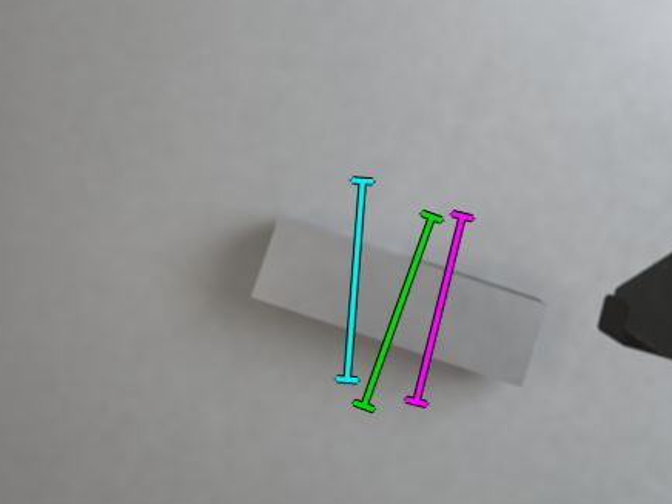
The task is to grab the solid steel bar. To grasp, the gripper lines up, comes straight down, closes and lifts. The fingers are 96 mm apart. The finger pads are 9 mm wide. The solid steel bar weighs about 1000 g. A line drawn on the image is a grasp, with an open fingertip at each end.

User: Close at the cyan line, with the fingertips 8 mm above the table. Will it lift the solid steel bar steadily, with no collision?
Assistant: No
